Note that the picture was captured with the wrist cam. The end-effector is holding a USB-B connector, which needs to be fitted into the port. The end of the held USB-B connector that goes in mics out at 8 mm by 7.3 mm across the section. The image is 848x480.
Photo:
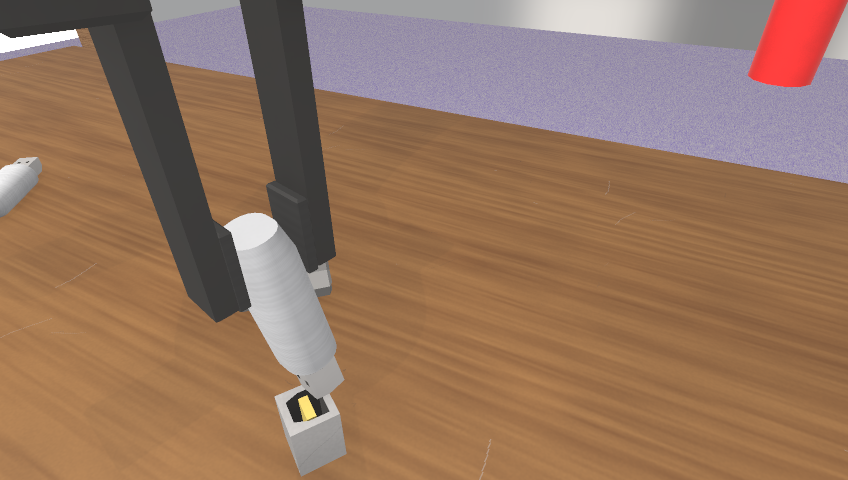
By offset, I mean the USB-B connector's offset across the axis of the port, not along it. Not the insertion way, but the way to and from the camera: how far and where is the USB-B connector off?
4 mm too far from the camera
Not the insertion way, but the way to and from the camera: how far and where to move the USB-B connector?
4 mm closer to the camera
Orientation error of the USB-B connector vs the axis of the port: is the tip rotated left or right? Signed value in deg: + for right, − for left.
9
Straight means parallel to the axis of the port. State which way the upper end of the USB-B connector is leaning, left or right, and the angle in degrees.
Left, 9 degrees
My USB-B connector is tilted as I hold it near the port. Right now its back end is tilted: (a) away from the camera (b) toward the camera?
b
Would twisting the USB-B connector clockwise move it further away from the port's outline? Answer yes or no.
No
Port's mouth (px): [306, 405]
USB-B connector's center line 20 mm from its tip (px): [295, 327]
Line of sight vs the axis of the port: 39 degrees
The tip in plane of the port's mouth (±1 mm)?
Yes
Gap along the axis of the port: 1 mm
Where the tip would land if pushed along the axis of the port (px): [322, 384]
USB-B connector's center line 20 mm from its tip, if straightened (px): [310, 320]
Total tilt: 10 degrees
